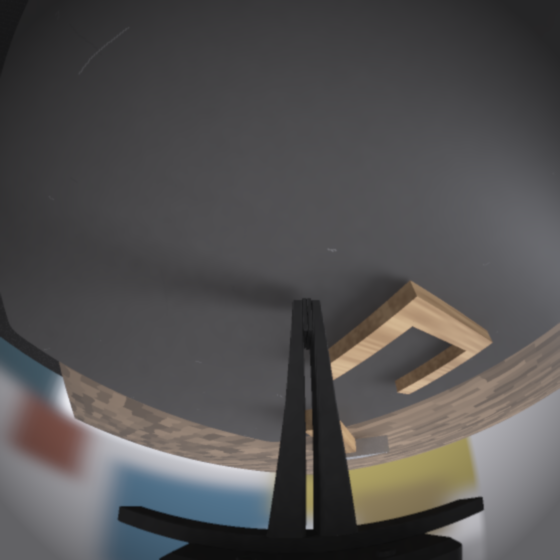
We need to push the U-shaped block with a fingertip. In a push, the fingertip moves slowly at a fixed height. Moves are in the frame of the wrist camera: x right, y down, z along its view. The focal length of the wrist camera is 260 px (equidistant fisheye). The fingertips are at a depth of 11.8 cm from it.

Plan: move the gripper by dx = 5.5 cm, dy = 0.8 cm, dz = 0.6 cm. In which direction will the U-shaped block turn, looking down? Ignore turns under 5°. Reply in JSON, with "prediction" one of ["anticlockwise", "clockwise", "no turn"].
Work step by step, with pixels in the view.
The push goes from (305, 309) to (406, 320).
In the view, it goes mostly right.
The center of mass is at (422, 346).
The push's line passes above the center of mass.
Pushing right, above the center of mass, turns it clockwise.
Answer: {"prediction": "clockwise"}

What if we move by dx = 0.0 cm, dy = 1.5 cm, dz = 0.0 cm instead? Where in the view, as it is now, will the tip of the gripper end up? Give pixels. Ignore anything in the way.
(305, 340)

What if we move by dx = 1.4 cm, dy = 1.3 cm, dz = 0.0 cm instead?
(335, 336)
